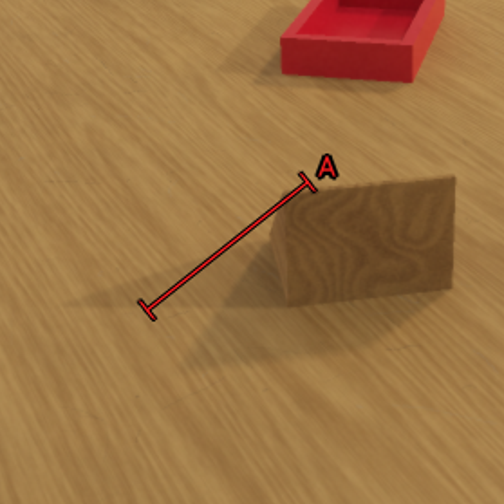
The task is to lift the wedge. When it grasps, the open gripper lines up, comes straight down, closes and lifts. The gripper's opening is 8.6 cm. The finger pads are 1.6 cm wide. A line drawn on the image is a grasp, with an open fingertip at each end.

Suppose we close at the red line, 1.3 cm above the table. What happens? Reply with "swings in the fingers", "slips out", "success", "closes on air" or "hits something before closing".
slips out
